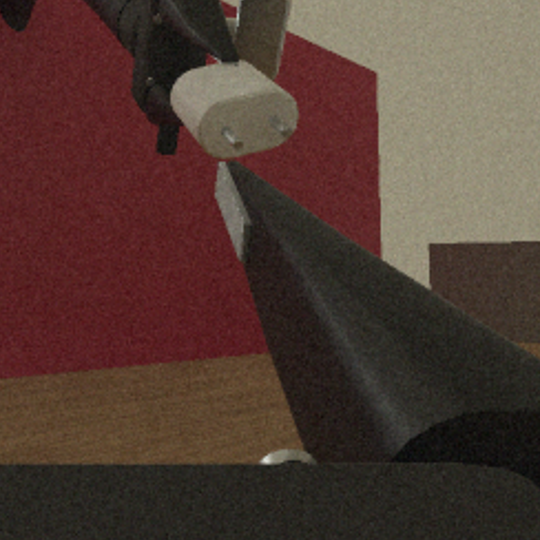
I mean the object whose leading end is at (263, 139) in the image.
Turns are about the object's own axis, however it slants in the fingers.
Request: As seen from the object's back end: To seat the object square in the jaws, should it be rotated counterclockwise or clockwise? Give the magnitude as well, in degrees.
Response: Counterclockwise, 16°

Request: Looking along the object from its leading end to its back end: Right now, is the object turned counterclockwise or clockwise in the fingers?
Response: Counterclockwise

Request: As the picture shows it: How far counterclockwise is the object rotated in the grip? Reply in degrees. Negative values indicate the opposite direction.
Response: 16
